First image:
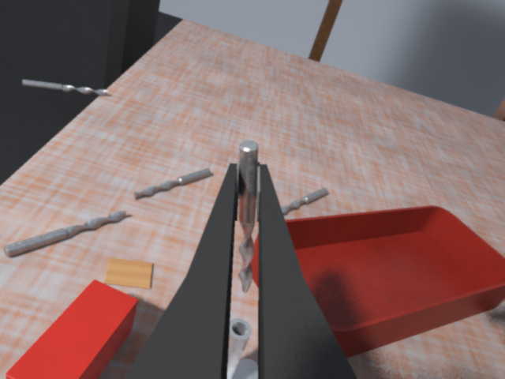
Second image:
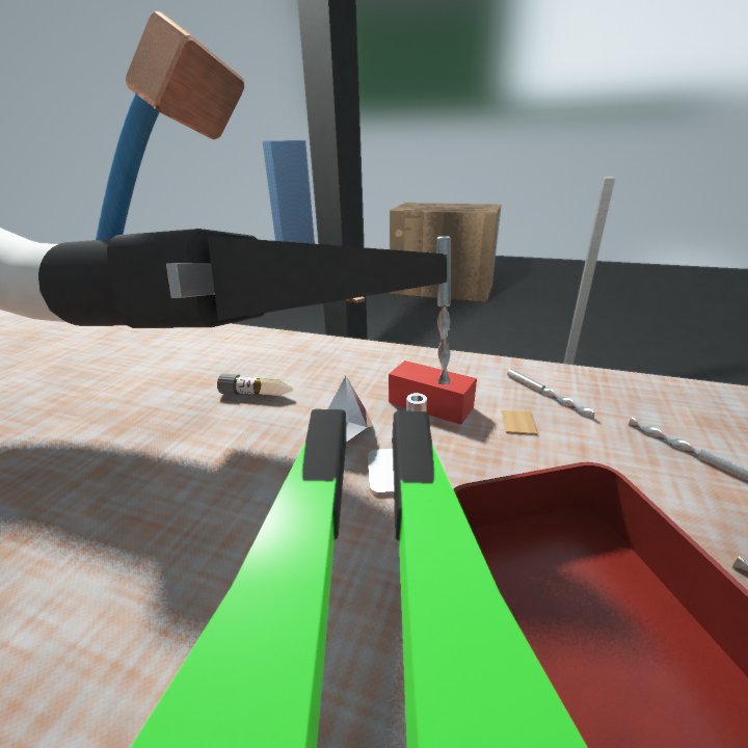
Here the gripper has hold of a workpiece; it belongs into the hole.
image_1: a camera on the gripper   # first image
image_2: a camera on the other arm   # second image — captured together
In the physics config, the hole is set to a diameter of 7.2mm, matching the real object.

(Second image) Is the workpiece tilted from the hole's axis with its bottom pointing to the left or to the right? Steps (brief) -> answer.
Bottom at [444, 384]
50 mm back along its center line: [443, 293]
If it were straight, that would be at [449, 298]
The difference has a component of 5.6 px to the left
At about 1.95 px/mm, that's 5.6 / 1.95 = 2.9 mm
Its top leans asin(2.9 / 50) = 3° that way, so its bottom points to the right
So: right
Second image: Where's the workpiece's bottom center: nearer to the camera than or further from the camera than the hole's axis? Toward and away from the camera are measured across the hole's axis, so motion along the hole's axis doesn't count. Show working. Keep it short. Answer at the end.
The second image: bottom at [444, 384], hole at [416, 398]
The first image: bottom at [245, 287], hole at [239, 328]
Let g be the gap along the axis, d the offset away from the second image's camera, and s the offset to the right in the second image
s ≈ 15.1 mm
In the second image it looks 8.6 mm out along the axis: 0.85 g + 0.53 d - 0.02 s = 8.6
In the first image it looks -5.3 mm across the axis (right is positive): -0.92 d - 0.4 s = -5.3
Solving: g = 11.0 mm, d = -0.8 mm
So: nearer
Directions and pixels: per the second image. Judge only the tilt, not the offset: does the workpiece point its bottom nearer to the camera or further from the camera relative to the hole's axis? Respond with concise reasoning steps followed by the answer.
If it were straight, the workpiece would be seen about 60° from end-on
It's seen about 75° from end-on
Its top leans 75 - 60 = 15° further from the camera, so its bottom points nearer to the camera
So: nearer
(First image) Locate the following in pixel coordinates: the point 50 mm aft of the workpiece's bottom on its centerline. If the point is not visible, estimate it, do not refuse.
[247, 206]
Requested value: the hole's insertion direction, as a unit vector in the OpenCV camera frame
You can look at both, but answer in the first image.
[-0.28, 0.80, 0.53]
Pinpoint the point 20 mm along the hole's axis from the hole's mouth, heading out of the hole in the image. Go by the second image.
[417, 368]
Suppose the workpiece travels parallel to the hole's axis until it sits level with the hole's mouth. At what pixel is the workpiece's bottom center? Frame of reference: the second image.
[443, 400]
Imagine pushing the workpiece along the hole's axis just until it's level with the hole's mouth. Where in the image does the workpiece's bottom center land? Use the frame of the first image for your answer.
[238, 302]
